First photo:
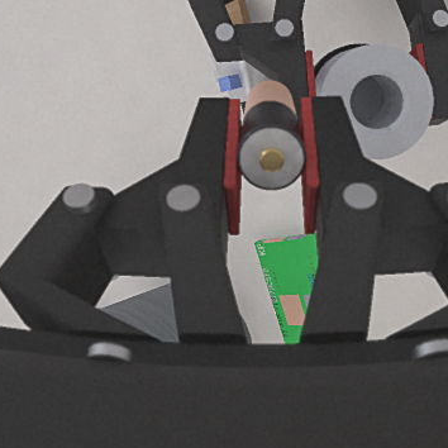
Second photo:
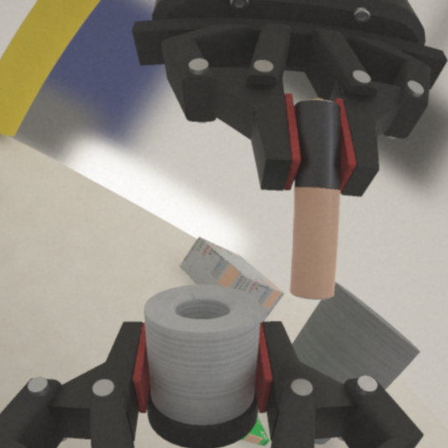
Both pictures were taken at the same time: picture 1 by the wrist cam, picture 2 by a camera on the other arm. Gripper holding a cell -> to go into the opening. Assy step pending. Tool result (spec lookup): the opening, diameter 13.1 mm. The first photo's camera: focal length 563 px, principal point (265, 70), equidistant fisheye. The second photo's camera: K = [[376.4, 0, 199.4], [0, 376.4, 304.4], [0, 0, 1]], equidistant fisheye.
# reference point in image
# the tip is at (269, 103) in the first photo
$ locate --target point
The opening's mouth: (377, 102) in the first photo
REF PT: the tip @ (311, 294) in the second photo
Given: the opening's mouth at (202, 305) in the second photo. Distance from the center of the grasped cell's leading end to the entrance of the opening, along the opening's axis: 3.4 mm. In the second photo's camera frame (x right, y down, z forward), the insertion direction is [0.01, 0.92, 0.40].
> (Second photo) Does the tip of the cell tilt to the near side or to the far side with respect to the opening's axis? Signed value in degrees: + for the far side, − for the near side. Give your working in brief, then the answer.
If it were straight, the cell would be seen about 69° from end-on
It's seen about 77° from end-on
Its tail end leans 77 - 69 = 8° to the far side, so its tip points to the near side
Answer: -8

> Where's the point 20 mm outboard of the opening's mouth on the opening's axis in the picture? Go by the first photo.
(397, 106)

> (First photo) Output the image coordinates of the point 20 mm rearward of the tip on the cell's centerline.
(270, 122)

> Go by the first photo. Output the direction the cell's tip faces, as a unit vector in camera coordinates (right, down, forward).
[0.00, -0.13, 0.99]

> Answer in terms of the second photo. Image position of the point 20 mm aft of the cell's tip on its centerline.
(316, 208)

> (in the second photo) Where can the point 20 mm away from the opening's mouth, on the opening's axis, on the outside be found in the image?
(202, 220)

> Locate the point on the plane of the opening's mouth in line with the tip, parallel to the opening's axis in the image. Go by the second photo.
(310, 307)

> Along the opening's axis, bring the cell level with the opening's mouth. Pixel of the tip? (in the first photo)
(269, 102)

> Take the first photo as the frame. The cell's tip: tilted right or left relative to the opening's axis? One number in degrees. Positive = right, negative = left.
0
